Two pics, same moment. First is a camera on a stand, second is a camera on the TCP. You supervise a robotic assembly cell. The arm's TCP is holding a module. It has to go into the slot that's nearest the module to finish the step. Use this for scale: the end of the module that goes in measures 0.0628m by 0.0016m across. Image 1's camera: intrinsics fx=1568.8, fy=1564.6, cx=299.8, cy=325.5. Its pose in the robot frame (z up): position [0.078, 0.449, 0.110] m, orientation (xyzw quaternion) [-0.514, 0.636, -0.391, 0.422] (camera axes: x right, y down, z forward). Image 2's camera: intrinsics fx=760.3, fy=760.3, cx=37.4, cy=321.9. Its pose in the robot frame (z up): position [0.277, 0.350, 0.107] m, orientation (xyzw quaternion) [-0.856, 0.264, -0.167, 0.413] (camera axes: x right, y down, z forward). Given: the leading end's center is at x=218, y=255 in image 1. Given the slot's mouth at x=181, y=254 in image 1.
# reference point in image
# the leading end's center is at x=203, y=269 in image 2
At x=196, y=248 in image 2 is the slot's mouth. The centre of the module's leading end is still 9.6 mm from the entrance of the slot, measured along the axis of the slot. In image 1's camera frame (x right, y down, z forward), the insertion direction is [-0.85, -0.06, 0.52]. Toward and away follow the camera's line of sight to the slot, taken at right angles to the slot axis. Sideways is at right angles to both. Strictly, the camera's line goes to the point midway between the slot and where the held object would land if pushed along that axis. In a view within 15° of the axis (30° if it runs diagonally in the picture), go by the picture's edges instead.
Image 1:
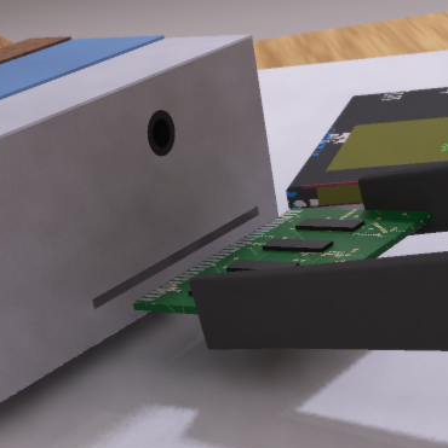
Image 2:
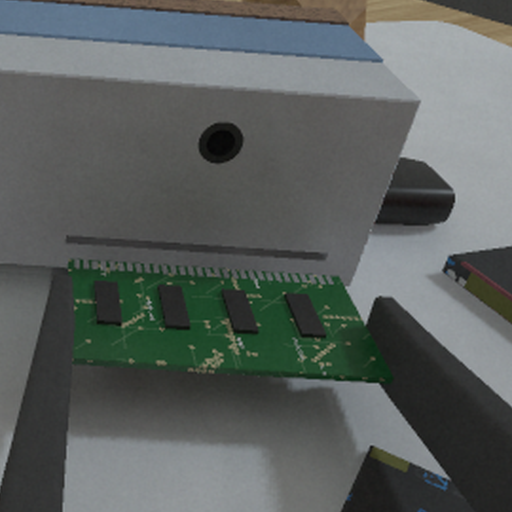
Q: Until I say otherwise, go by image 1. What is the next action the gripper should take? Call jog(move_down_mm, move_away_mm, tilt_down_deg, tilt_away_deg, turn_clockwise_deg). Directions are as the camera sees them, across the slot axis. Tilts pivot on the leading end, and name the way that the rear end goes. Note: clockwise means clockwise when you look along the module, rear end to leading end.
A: jog(0.2, 0.0, 0, 0, 0)
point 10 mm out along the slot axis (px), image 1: x=220, y=255
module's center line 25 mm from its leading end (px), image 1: x=319, y=259
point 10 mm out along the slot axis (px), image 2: x=203, y=271
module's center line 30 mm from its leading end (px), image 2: x=227, y=352
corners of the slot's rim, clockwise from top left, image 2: x=68, y=235, x=325, y=253, x=323, y=260, x=67, y=243
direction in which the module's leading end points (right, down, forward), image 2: [0.02, -0.60, 0.80]
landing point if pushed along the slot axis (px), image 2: x=197, y=247
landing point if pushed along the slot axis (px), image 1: x=182, y=253
